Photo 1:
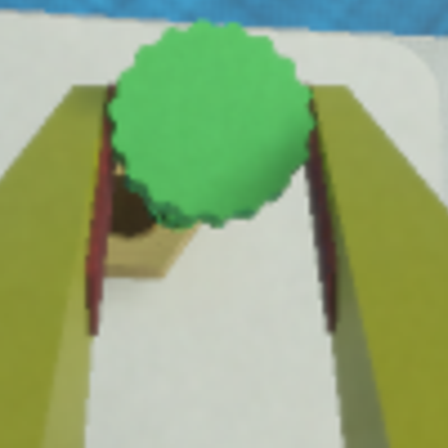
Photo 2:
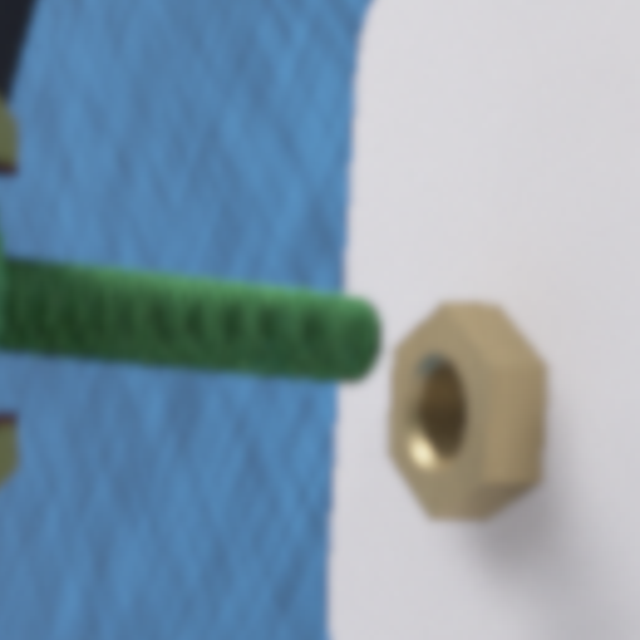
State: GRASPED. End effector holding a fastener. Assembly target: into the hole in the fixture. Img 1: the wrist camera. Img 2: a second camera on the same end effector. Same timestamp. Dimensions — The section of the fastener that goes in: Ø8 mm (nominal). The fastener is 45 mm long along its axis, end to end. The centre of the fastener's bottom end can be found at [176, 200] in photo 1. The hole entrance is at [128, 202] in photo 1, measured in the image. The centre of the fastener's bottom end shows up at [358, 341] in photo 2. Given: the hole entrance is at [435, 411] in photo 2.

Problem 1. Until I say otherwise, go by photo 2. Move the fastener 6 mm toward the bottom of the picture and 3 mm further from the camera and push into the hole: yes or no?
No. Tilt the fastener's tail end 3° toward the bottom of the picture and 10° further from the camera, pivoting on its tip. Then make that move, and push it straight in.
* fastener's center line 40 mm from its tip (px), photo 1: [207, 129]
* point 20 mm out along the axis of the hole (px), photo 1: [124, 145]
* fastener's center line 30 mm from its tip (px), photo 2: [50, 309]
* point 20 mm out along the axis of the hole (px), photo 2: [228, 409]
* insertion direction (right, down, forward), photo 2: [0.95, 0.03, 0.30]
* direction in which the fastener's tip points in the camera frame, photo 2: [0.89, 0.10, 0.45]
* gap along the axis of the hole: 9 mm
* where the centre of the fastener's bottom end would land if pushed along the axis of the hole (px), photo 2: [454, 343]
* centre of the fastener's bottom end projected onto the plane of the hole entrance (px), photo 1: [175, 224]
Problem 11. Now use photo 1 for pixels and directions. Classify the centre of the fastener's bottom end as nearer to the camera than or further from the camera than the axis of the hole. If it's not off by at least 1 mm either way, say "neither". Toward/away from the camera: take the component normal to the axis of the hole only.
nearer
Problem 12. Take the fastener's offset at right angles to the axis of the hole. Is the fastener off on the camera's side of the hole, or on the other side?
the camera's side
